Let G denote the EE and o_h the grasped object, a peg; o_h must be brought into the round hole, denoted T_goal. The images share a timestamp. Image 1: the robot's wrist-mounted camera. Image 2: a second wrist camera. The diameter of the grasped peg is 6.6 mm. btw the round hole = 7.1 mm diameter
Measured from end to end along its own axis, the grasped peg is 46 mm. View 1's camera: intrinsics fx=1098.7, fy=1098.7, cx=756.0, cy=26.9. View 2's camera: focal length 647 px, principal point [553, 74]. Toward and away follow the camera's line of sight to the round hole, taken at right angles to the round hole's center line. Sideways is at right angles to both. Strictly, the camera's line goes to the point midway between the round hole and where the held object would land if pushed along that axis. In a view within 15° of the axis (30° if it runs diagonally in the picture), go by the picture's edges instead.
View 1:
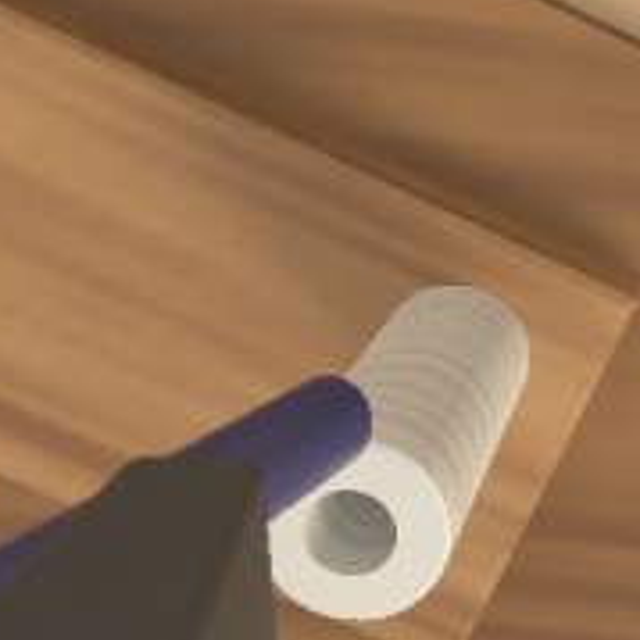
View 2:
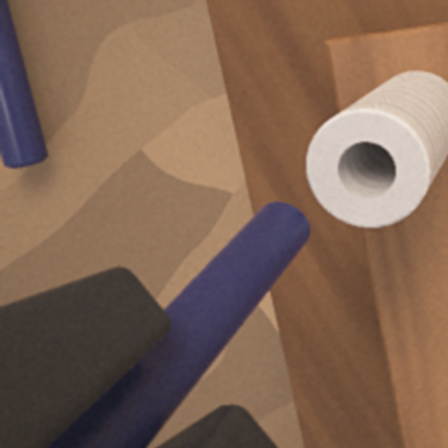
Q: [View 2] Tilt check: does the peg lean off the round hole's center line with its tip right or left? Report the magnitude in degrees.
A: 6.3 degrees right

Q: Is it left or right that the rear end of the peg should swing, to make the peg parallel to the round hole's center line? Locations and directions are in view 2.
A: right

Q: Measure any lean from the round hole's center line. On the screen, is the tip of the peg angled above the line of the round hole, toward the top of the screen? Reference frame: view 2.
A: Yes

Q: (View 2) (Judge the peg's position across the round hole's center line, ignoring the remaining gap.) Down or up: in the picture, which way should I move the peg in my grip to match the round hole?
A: up
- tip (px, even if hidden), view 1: [333, 419]
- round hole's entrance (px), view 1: [349, 533]
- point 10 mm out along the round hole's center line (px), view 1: [294, 626]
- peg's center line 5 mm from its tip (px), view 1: [296, 442]
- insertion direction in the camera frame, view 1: [0.00, -0.16, 0.99]
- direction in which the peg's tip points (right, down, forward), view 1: [0.11, 0.05, 0.99]
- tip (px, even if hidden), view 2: [286, 222]
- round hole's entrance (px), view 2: [367, 169]
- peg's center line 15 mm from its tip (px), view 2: [210, 310]
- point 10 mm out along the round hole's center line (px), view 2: [340, 198]
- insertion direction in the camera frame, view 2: [0.00, -0.16, 0.99]
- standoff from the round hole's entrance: 2.6 mm
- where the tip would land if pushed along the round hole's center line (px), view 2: [295, 214]
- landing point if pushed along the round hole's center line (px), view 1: [346, 401]
